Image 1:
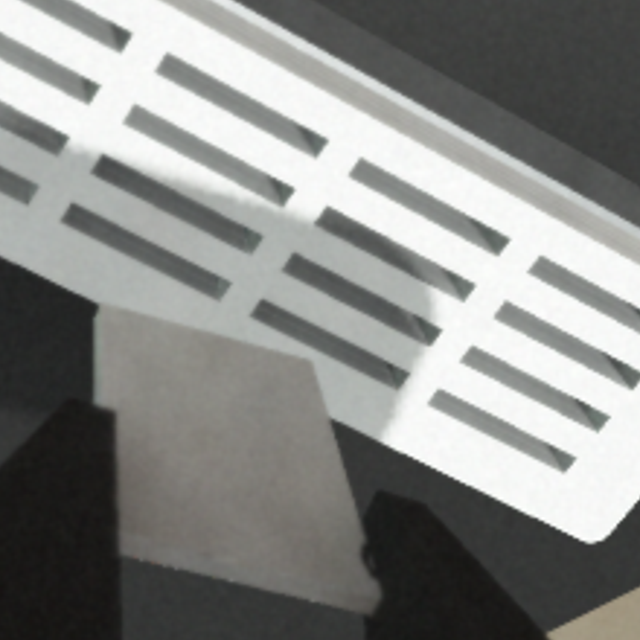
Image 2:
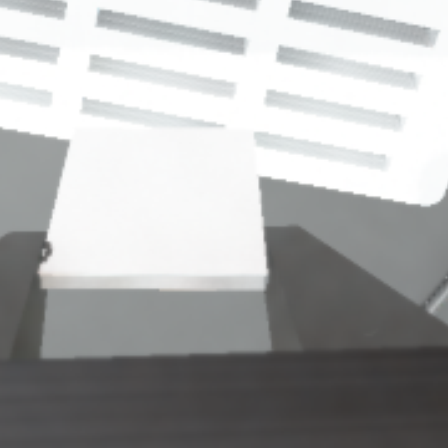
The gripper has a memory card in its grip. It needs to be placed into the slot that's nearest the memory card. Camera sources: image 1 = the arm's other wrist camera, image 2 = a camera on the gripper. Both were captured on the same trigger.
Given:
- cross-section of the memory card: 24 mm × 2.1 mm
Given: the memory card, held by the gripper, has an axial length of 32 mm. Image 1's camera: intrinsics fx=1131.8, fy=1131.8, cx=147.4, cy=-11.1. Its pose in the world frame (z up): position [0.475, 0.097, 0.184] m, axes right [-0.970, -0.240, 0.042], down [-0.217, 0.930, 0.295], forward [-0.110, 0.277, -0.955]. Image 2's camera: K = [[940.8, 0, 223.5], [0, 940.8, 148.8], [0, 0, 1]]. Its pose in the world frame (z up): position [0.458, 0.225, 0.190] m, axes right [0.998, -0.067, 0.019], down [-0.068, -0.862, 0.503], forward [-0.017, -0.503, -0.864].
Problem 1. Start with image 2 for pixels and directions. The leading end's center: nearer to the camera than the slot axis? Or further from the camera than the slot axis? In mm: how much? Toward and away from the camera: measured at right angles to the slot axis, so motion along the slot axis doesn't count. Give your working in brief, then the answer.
Image 2: leading end at (164, 134), slot at (172, 32)
Image 1: leading end at (204, 338), slot at (178, 205)
Let g be the gap along the axis, d the offset away from image 2's camera, and s the offset to the right in image 2
s ≈ -0.2 mm
In image 2 it looks 13.6 mm out along the axis: 0.39 g + 0.92 d = 13.6
In image 1 it looks 14.3 mm out along the axis: 0.47 g - 0.76 d - 0.45 s = 14.3
Solving: g = 32.1 mm, d = 1.2 mm
Answer: further, 1.2 mm
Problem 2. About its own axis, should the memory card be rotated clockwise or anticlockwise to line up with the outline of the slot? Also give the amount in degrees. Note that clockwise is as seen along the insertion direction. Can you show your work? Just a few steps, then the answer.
Across its leading end, its midline runs from (74, 133) to (253, 134)
Matched to the slot, that would run from (75, 117) to (250, 150)
So it's rolled about 12° anticlockwise
Answer: clockwise, 12°
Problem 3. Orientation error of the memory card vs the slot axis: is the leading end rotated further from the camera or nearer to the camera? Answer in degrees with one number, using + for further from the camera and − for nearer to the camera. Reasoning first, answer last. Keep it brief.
If it were straight, the memory card would be seen about 29° from end-on
It's seen about 29° from end-on
Its back end leans 29 - 29 = 0°
Answer: 0
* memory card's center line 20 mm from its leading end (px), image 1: (224, 469)
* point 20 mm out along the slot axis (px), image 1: (189, 286)
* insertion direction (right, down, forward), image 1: [-0.04, -0.29, 0.95]
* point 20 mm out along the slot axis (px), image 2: (169, 87)
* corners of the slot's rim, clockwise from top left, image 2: (97, 7), (250, 38), (245, 57), (94, 26)
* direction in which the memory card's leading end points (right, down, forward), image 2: [-0.02, -0.50, 0.86]
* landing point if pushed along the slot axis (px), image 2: (171, 39)
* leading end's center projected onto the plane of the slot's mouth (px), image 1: (183, 198)
